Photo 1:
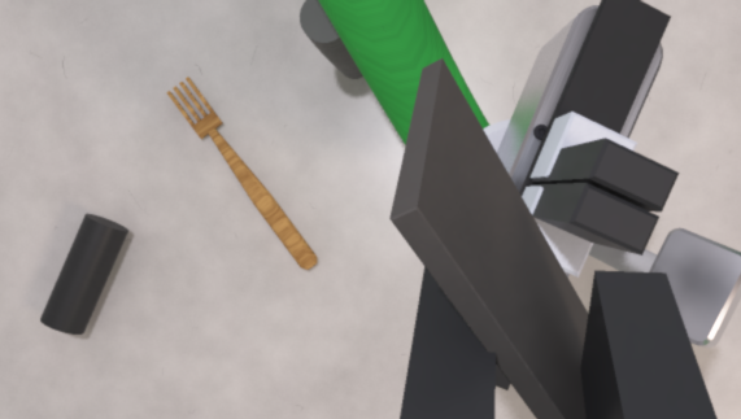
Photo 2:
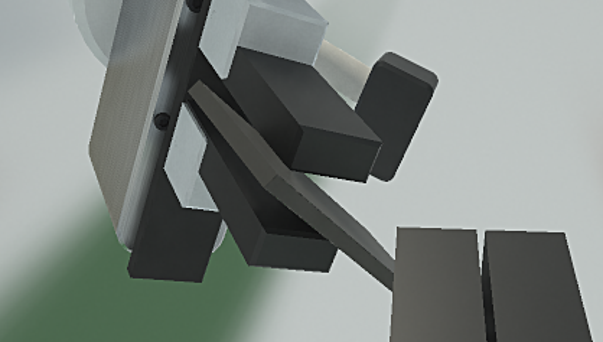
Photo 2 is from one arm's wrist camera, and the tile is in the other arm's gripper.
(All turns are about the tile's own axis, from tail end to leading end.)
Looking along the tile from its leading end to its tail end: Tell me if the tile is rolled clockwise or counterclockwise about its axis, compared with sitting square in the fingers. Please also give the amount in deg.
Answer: 29° clockwise
